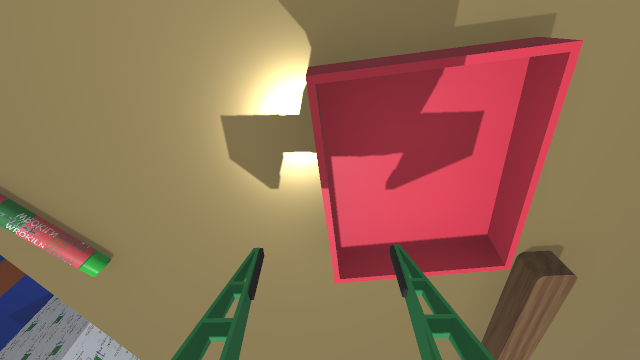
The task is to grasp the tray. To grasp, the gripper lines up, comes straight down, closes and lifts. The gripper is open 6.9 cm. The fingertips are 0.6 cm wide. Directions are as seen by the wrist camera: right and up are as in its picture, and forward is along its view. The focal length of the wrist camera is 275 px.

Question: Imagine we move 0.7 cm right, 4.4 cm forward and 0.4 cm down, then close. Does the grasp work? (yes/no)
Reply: yes

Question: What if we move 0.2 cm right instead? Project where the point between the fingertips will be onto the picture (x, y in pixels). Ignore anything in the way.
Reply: [329, 250]

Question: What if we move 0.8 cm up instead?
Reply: [326, 235]
